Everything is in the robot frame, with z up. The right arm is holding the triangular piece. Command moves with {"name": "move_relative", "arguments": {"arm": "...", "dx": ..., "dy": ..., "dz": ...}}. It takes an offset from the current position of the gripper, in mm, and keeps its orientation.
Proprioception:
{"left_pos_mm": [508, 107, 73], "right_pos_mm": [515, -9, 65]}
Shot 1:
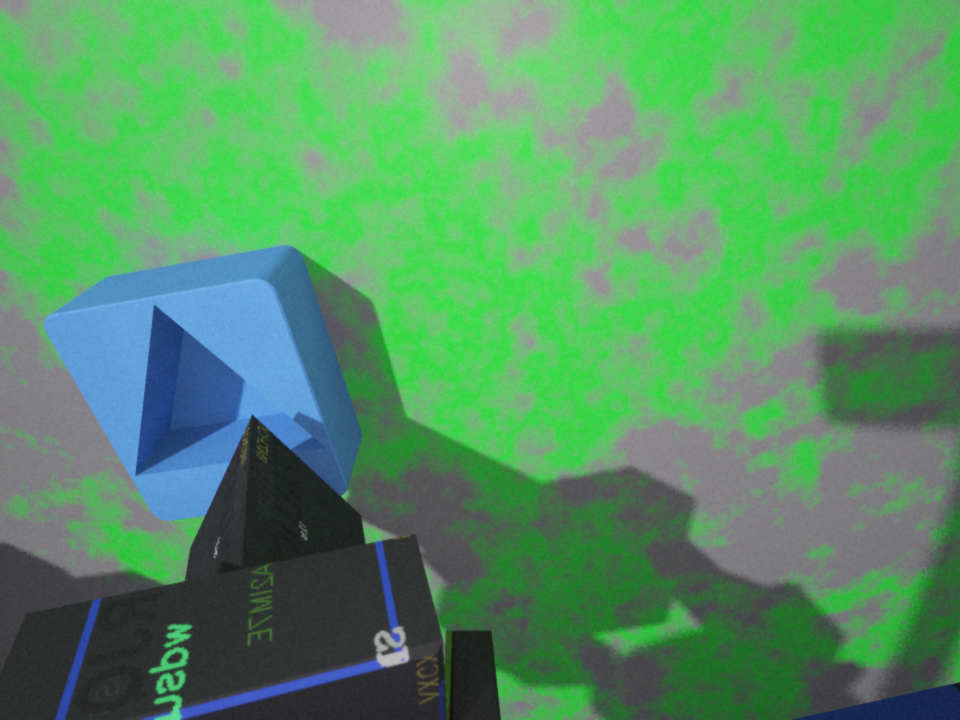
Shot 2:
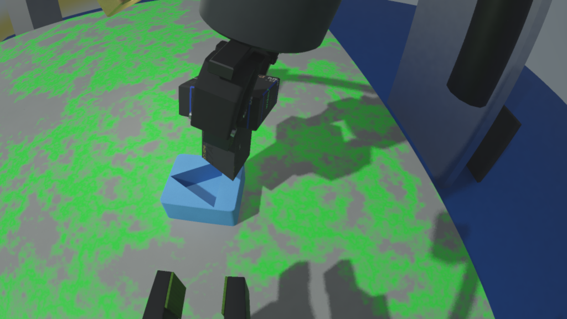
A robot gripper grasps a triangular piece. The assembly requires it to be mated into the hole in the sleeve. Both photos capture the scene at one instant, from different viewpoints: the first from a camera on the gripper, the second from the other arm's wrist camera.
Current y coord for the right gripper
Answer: -9
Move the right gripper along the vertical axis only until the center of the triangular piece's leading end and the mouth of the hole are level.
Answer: {"name": "move_relative", "arguments": {"arm": "right", "dx": 0, "dy": 0, "dz": -7}}
